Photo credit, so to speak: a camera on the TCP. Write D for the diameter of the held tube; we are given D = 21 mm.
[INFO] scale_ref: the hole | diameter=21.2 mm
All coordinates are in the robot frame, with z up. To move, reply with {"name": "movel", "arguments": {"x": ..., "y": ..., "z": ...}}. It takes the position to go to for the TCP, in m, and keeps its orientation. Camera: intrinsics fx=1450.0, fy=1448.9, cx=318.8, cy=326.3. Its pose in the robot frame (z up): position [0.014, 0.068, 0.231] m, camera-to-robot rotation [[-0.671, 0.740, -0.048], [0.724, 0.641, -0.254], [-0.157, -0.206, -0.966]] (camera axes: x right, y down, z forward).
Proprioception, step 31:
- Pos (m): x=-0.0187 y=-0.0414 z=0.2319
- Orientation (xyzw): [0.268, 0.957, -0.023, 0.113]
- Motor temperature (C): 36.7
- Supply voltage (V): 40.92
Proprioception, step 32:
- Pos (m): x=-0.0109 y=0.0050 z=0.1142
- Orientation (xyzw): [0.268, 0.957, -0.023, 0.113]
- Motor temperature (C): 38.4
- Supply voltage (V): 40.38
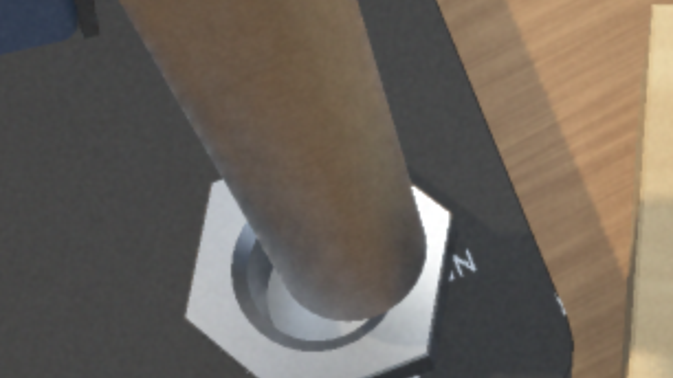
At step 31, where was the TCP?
x=-0.0187 y=-0.0414 z=0.2319
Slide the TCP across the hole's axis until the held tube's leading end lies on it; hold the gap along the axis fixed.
{"name": "movel", "arguments": {"x": -0.0066, "y": 0.0004, "z": 0.1142}}
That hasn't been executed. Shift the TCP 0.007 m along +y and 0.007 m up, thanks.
{"name": "movel", "arguments": {"x": -0.0109, "y": 0.0120, "z": 0.1212}}
